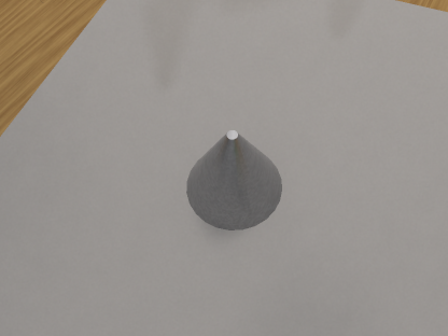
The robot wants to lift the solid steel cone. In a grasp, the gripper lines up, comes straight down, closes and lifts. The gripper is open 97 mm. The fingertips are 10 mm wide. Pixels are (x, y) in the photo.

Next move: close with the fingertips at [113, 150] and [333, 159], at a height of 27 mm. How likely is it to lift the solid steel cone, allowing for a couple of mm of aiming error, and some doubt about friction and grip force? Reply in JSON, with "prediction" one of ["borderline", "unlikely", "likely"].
{"prediction": "borderline"}
